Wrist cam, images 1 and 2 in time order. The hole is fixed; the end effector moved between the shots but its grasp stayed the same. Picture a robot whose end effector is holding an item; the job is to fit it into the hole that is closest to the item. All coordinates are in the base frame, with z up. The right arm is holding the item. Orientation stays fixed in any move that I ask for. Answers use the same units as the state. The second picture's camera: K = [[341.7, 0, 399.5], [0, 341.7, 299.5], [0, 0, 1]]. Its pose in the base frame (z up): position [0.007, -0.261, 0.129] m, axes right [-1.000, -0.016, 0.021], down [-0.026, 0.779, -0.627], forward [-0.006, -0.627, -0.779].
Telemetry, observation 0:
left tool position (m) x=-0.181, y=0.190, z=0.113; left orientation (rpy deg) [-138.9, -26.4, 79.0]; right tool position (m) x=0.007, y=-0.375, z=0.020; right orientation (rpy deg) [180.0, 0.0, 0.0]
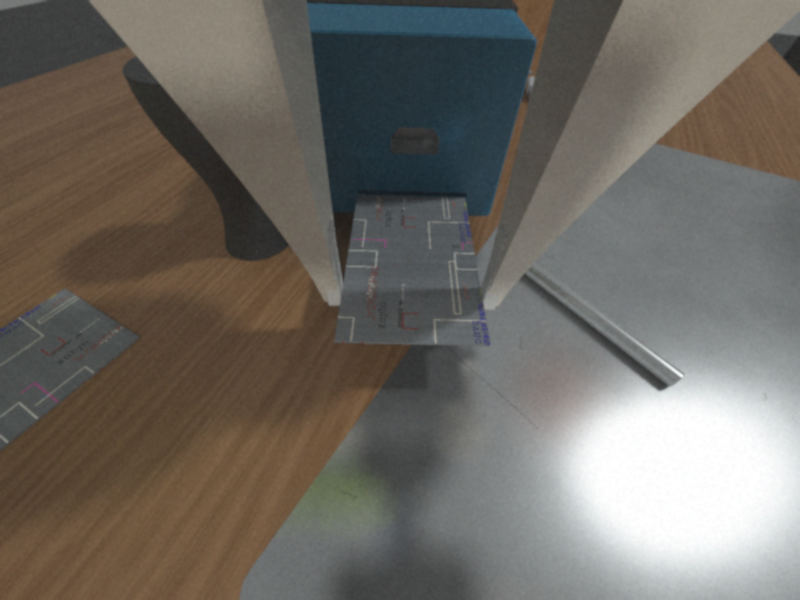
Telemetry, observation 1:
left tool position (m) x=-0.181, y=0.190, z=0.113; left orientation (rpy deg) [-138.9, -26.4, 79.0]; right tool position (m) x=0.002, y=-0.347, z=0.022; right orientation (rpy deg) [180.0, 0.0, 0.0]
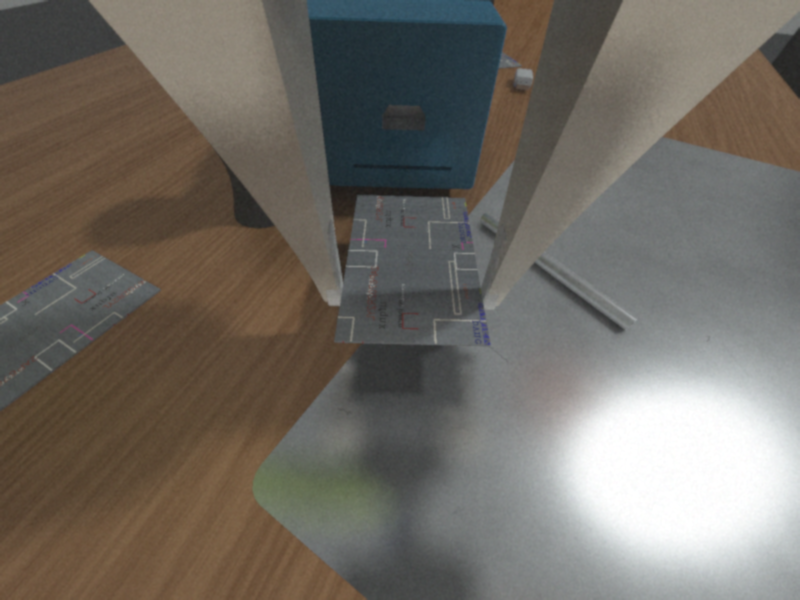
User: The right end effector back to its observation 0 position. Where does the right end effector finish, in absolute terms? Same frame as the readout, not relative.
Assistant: x=0.007, y=-0.375, z=0.020
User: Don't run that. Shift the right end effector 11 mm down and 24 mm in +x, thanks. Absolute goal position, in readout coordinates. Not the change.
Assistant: x=0.026, y=-0.347, z=0.011
